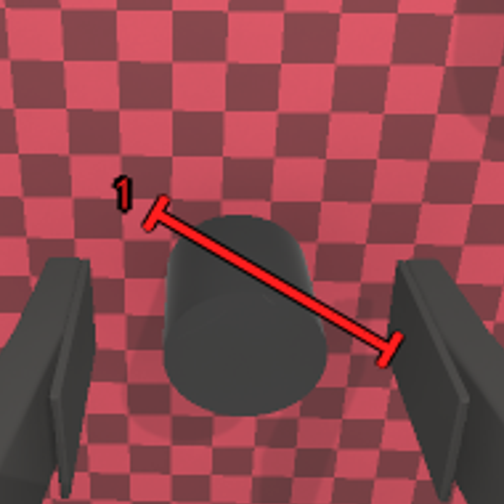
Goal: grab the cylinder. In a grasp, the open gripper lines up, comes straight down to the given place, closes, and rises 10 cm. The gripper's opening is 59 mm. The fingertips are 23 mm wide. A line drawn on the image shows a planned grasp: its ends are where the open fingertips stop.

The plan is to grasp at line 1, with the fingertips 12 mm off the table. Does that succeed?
Yes.
